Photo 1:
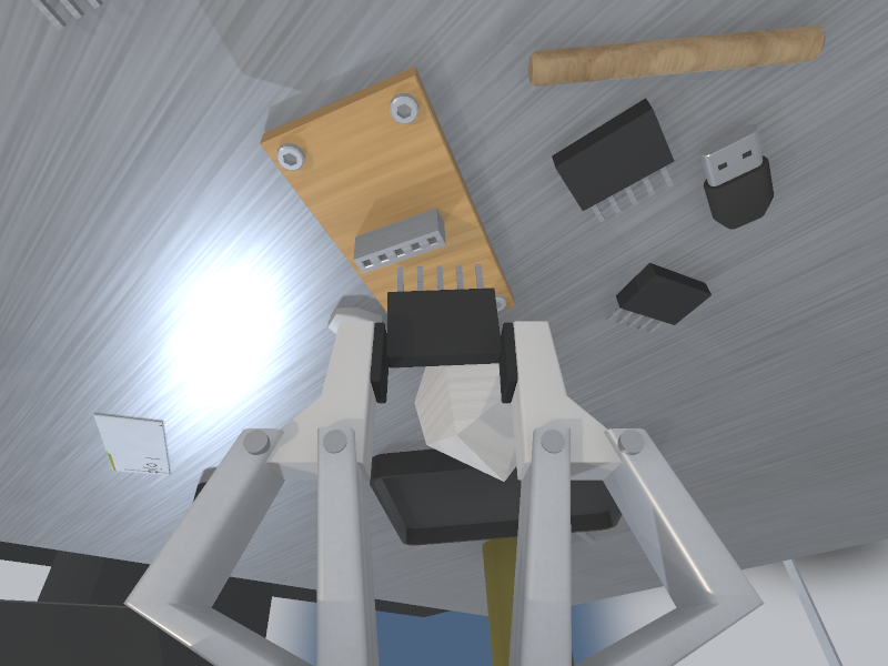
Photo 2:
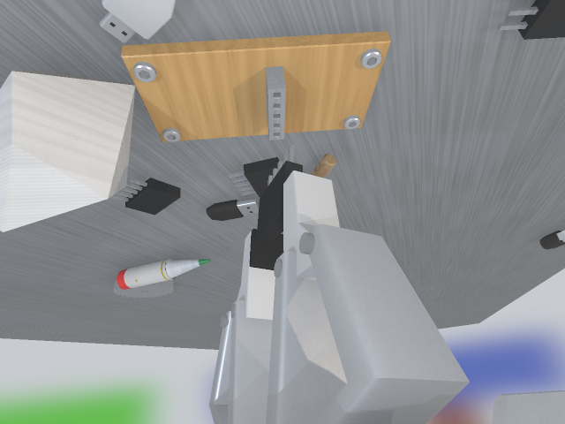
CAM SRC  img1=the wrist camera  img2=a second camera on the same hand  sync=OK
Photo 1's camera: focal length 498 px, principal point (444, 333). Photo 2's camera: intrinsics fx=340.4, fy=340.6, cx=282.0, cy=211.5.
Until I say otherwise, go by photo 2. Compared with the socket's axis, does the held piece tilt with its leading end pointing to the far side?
Yes
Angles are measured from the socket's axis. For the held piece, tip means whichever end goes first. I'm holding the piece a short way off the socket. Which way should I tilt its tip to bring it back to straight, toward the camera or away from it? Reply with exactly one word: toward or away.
toward
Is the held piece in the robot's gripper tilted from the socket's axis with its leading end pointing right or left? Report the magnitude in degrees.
8 deg right
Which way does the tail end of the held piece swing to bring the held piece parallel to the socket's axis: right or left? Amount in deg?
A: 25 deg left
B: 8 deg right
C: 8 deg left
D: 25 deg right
B
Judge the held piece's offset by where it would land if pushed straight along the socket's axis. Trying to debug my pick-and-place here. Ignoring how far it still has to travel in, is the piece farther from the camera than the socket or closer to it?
Farther
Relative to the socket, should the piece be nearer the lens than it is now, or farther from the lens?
Nearer
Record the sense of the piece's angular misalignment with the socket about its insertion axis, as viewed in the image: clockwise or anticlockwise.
clockwise
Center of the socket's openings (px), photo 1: (399, 252)
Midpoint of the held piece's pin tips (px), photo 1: (439, 267)
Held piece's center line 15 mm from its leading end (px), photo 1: (442, 315)
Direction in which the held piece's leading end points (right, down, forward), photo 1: [-0.05, -0.86, 0.51]
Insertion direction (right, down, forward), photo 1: [-0.05, -0.78, 0.63]
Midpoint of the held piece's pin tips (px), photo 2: (280, 162)
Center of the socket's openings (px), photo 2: (276, 116)
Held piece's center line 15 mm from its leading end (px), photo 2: (278, 196)
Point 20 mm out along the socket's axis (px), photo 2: (282, 163)
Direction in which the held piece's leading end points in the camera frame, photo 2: [0.03, -0.87, 0.48]
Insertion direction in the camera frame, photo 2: [-0.10, -0.90, 0.43]
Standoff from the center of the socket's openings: 11.5 mm
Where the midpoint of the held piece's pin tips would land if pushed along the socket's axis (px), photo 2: (277, 137)
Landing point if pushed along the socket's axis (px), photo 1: (437, 238)
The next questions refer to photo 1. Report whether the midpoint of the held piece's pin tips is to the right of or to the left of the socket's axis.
Right
